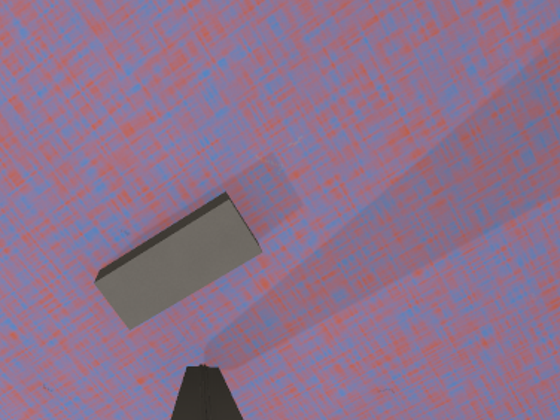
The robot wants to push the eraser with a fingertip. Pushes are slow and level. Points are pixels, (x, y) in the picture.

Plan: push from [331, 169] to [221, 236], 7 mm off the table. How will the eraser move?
It slides along with almost no turn.
